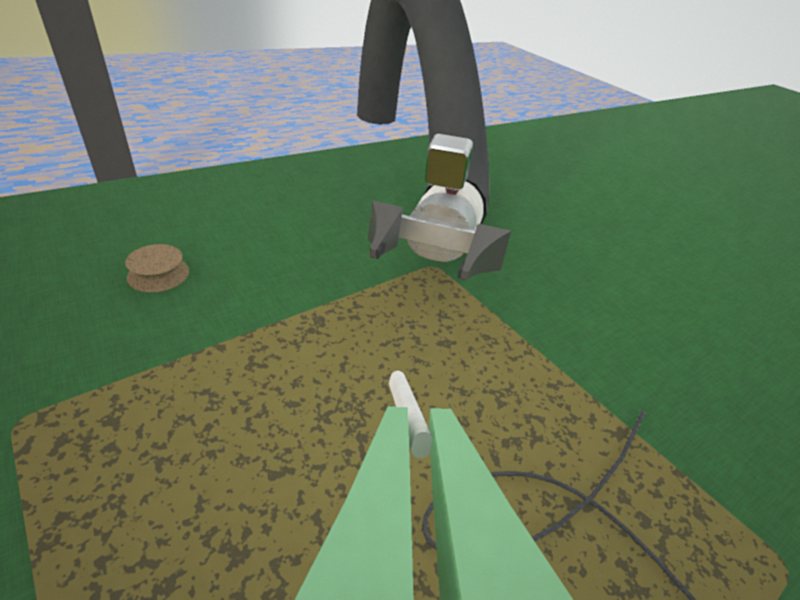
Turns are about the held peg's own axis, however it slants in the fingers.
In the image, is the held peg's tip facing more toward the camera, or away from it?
away
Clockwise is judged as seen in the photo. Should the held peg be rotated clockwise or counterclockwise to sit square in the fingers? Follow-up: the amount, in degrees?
counterclockwise, 13 degrees
